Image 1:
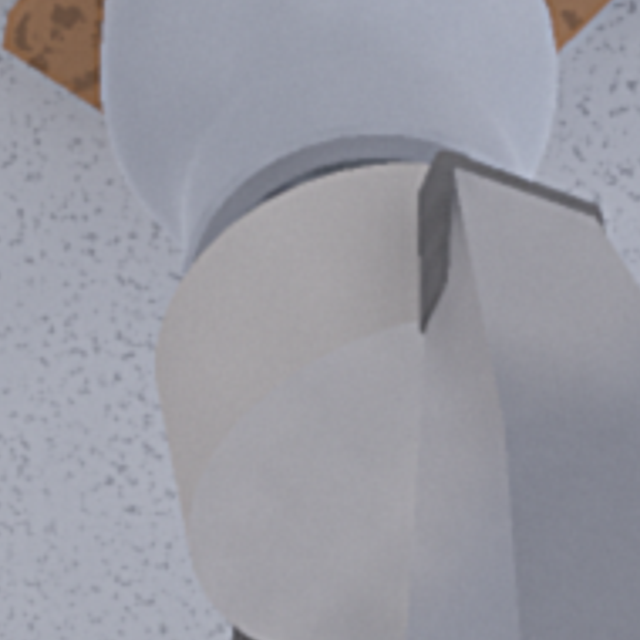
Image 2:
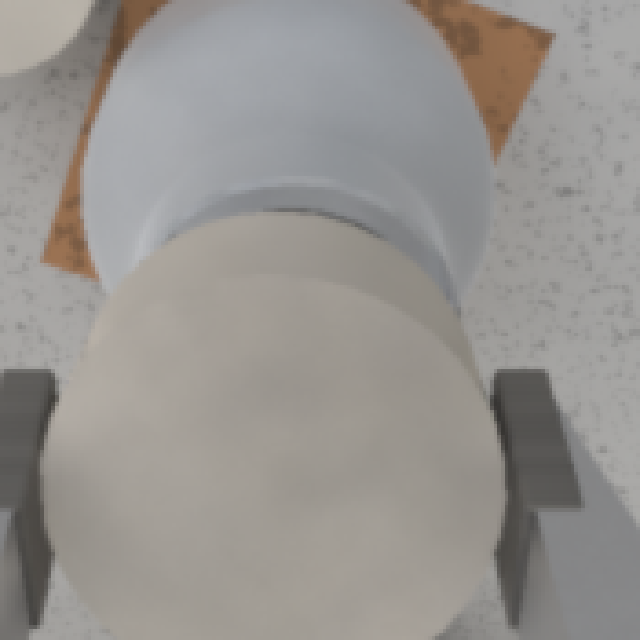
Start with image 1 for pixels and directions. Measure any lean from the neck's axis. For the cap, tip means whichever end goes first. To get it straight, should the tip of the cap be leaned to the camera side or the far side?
Lean it 2° to the far side.

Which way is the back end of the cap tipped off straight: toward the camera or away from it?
The back end is tipped away from the camera.

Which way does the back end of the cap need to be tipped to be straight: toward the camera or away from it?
The back end needs to be tipped toward the camera.

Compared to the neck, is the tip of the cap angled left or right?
Left.

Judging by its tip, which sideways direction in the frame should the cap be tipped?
Right

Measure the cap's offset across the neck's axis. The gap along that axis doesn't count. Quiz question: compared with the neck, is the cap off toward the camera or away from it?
Toward it

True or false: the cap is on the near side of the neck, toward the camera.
True

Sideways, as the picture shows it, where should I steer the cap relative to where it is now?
Further right

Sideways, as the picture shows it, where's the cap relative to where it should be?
Too far left
